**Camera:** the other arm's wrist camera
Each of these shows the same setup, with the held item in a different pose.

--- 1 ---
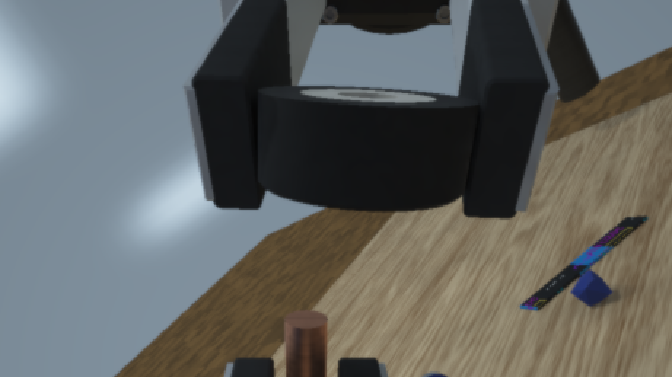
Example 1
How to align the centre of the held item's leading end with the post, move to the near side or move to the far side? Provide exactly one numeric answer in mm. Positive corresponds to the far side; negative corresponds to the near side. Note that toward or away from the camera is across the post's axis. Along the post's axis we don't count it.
5.6
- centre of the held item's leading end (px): (359, 186)
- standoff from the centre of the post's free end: 27.0 mm

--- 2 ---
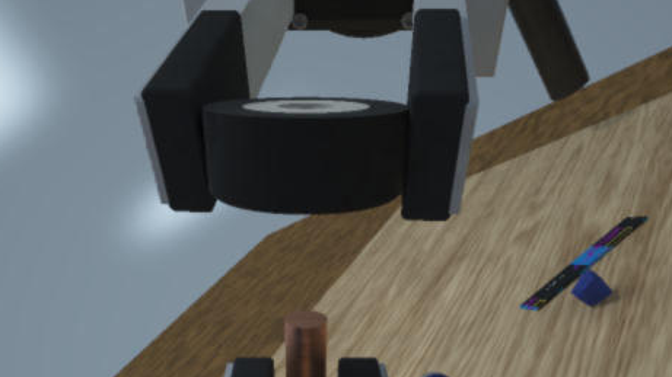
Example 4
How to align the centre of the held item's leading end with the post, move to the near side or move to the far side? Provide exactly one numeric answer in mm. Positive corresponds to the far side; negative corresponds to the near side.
0.0
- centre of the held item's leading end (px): (306, 191)
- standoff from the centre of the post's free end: 25.0 mm

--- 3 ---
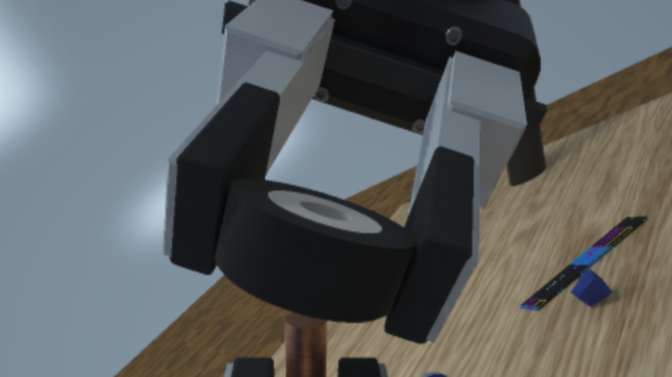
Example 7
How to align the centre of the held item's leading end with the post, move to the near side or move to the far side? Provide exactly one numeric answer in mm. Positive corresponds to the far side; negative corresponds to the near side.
2.9
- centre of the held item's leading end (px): (303, 282)
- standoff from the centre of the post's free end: 8.8 mm

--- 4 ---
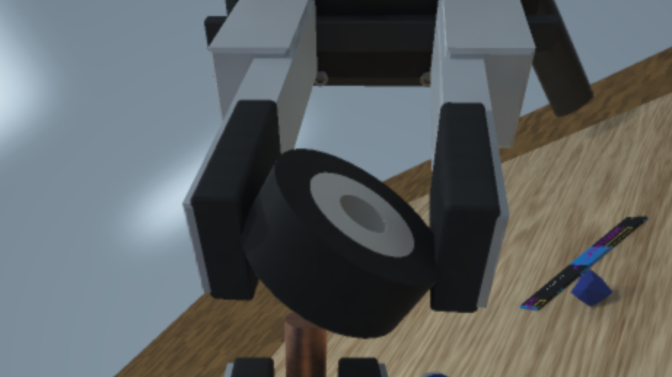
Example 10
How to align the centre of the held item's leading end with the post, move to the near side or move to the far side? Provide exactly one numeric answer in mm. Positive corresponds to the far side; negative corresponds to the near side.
2.8
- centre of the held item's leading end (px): (323, 271)
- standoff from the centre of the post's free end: 10.9 mm

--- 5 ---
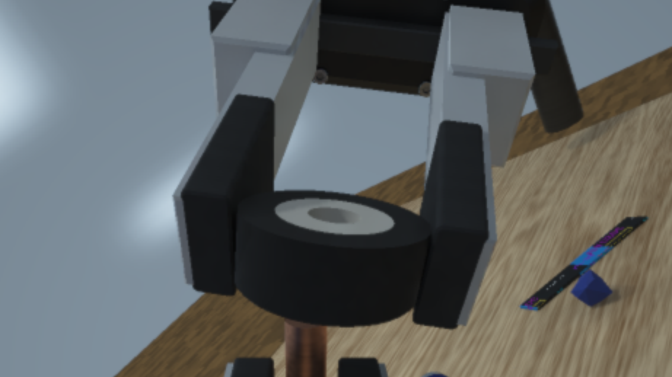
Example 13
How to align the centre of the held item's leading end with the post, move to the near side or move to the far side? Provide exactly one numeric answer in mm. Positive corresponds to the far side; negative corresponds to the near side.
3.1
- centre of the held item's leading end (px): (325, 288)
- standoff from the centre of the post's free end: 7.8 mm
